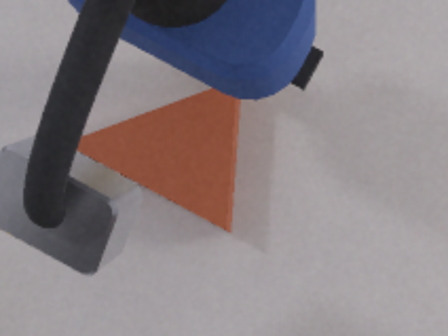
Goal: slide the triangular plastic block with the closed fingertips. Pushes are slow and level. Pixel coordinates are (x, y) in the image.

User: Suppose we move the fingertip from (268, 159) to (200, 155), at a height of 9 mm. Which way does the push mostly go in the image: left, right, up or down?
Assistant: left

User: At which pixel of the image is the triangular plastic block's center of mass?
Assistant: (179, 153)

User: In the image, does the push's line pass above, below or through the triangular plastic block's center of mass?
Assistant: Through it

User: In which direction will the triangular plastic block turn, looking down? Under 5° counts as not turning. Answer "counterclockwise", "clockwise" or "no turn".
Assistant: no turn
